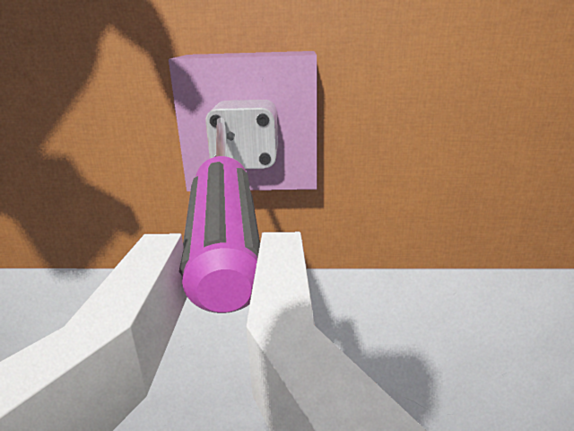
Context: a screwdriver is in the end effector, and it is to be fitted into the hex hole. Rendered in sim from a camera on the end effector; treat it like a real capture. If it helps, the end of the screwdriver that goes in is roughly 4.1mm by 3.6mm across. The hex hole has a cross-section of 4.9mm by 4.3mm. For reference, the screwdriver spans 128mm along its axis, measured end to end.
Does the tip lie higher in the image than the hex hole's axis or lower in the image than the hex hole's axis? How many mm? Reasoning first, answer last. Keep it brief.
Tip at x=220, y=121, hex hole at x=230, y=136
Gap along the axis ≈ 2.9 mm
Pushed straight in, it lands at x=221, y=120
Its miss has a component of 16.1 px up in the image
Scale that way ≈ 2.02 px/mm
Offset = 16.1 / 2.02 = 8.0 mm
Answer: 8.0 mm higher
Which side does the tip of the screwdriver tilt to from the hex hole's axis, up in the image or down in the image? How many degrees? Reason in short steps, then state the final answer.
Tip at x=220, y=121
50 mm back along its center line: x=221, y=157
If it were straight, that would be at x=197, y=149
The difference has a component of 8.1 px down in the image
At about 2.61 px/mm, that's 8.1 / 2.61 = 3.1 mm
Its tail end leans asin(3.1 / 50) = 4° that way, so its tip points up in the image
Answer: 4 deg up
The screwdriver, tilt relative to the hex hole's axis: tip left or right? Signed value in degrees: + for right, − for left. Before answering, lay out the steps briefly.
Tip at x=220, y=121
50 mm back along its center line: x=221, y=157
If it were straight, that would be at x=197, y=149
The difference has a component of 23.4 px right
At about 2.67 px/mm, that's 23.4 / 2.67 = 8.8 mm
Its tail end leans asin(8.8 / 50) = 10° that way, so its tip points left
Answer: -10
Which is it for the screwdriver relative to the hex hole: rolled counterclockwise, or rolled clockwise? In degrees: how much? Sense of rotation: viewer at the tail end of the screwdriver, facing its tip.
Hard to tell from this view: probably between 7 deg clockwise and 22 deg counterclockwise. A closer look or another angle would help.
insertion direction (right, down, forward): [0.02, -0.41, 0.91]
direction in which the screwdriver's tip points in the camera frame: [-0.15, -0.46, 0.88]
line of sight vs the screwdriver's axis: 15 deg
